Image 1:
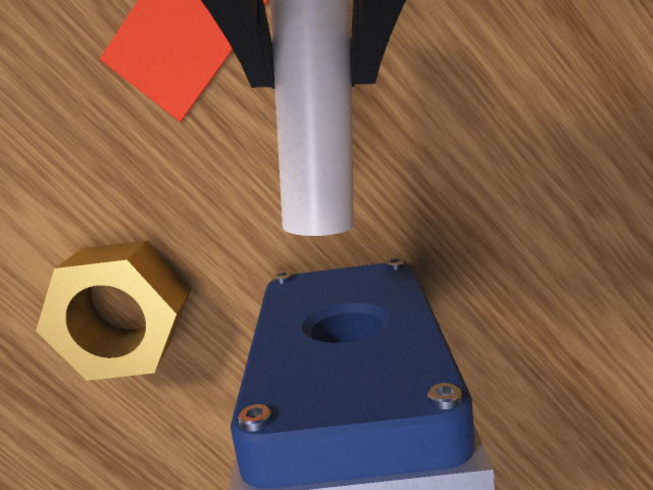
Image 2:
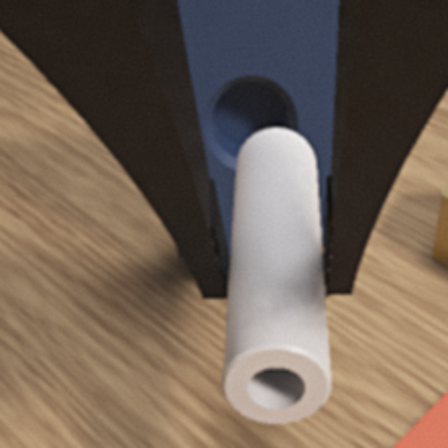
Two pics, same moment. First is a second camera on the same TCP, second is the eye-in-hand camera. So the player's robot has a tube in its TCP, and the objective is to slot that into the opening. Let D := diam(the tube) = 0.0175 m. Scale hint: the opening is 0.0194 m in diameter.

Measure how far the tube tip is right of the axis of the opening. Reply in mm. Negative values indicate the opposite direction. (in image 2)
4.0
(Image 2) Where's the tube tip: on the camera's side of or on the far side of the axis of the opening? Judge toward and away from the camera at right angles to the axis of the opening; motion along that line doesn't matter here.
Camera's side
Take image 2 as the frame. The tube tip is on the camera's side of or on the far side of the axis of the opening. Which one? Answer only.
Camera's side
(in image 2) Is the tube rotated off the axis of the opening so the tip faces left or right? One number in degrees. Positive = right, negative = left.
6
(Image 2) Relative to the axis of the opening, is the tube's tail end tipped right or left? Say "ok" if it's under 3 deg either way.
Left
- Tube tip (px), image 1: (318, 225)
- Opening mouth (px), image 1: (345, 321)
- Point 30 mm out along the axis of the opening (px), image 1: (331, 212)
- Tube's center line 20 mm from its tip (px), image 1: (315, 143)
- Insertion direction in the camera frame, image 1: [0.13, 0.95, 0.30]
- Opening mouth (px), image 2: (251, 126)
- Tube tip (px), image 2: (276, 169)
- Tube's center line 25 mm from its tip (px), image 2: (276, 234)
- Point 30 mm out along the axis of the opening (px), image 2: (261, 190)
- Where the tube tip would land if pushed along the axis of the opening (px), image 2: (265, 111)
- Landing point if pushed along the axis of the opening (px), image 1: (332, 328)
